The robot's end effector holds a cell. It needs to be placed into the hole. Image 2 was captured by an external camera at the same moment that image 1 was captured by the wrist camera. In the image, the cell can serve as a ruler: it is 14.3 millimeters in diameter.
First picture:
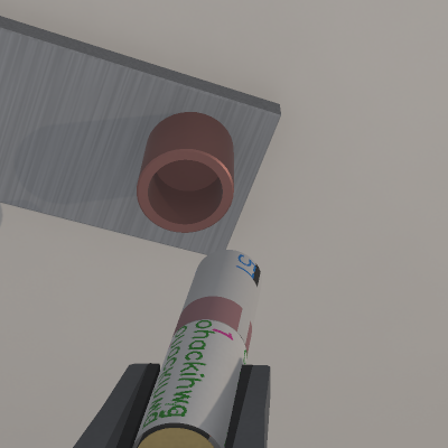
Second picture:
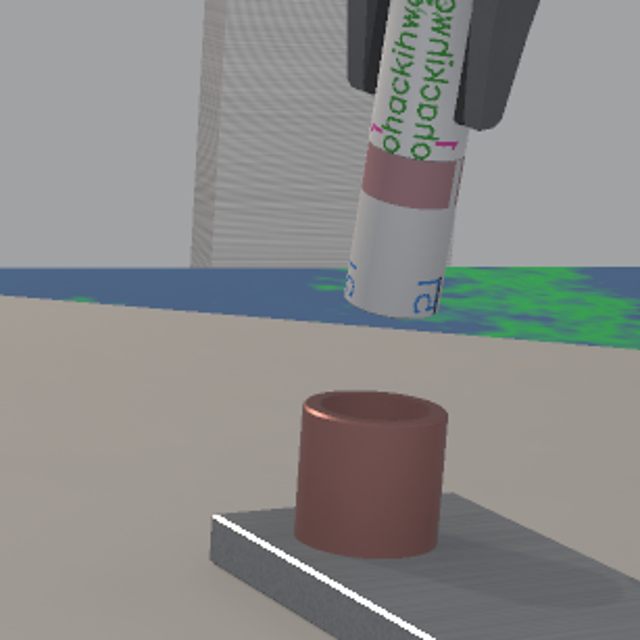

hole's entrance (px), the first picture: (185, 192)
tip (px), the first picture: (229, 278)
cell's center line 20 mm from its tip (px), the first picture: (212, 337)
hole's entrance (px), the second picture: (375, 406)
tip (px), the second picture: (391, 303)
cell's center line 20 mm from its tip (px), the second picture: (412, 176)
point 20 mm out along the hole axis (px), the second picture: (386, 270)
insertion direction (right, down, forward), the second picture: [-0.07, 0.96, 0.26]
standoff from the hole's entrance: 12.1 mm
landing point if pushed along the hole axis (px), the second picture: (385, 381)
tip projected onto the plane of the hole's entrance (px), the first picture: (229, 245)
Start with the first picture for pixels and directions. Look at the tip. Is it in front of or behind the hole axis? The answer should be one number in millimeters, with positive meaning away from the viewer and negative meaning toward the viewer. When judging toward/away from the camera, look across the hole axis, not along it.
13.6
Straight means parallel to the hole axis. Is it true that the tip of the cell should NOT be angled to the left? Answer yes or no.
no
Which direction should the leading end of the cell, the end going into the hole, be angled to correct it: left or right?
left
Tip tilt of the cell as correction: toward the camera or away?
As correction, the tip should be tilted 3° toward the camera.
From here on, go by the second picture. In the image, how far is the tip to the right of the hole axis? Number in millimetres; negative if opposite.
1.1
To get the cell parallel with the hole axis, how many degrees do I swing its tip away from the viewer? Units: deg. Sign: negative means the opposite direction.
-8
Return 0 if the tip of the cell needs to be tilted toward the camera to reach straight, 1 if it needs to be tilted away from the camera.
0
